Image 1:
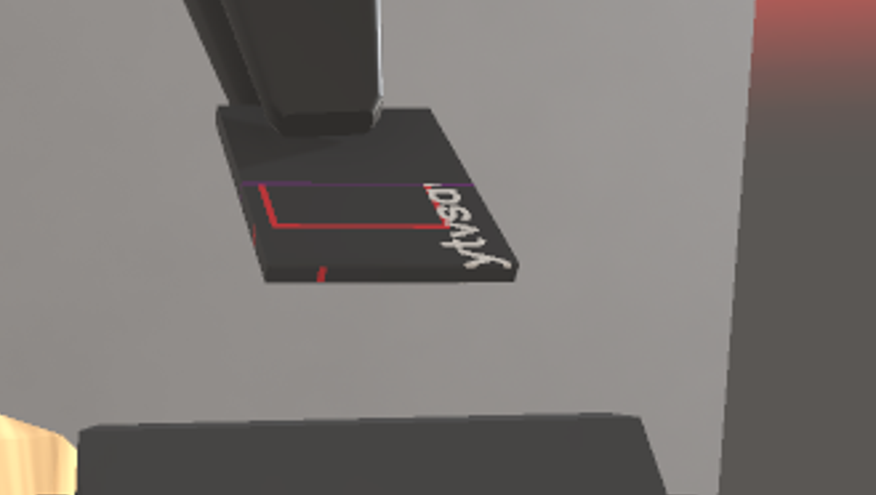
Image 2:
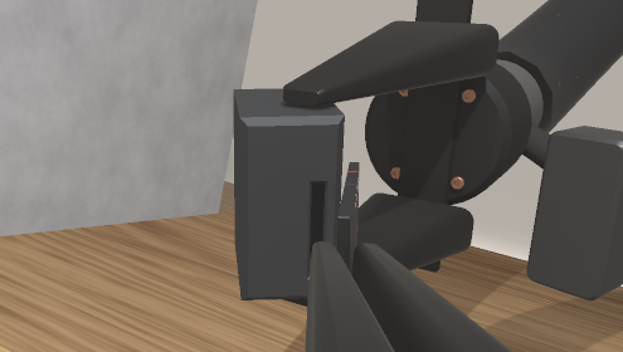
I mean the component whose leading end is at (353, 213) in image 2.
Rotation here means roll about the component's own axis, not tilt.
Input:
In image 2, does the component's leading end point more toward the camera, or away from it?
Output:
away
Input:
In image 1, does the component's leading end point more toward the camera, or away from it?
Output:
toward
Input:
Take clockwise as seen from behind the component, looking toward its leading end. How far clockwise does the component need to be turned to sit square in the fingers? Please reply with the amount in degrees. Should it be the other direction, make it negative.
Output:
5
